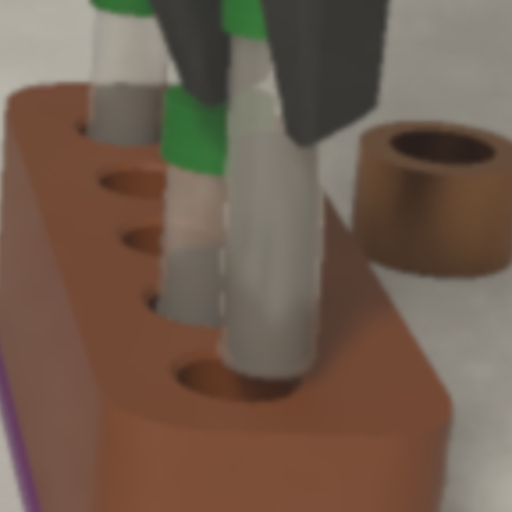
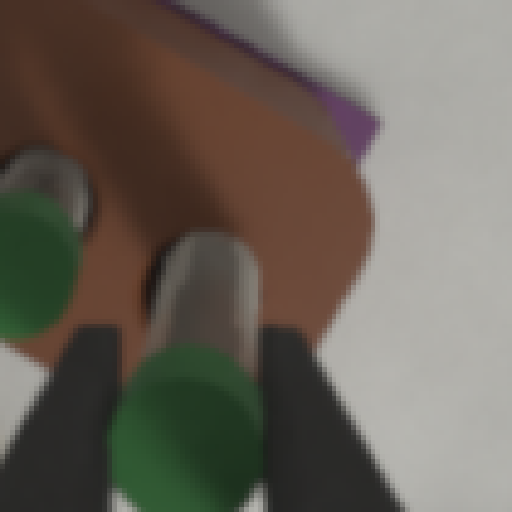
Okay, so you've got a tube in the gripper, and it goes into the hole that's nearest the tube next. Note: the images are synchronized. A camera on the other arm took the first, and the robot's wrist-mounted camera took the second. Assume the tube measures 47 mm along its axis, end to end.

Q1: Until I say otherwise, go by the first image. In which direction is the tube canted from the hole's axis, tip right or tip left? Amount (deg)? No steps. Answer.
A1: right, 2.5°

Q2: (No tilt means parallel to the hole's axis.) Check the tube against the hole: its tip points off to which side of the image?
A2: Right

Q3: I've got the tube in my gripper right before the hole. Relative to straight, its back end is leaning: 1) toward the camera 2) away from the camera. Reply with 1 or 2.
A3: 2

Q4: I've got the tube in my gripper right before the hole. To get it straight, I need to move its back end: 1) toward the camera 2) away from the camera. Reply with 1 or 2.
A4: 1
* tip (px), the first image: (267, 362)
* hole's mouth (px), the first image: (235, 374)
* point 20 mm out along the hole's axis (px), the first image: (249, 210)
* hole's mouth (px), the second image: (196, 296)
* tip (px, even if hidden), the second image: (211, 275)
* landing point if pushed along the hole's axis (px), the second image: (211, 270)
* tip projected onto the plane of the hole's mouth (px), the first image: (265, 375)
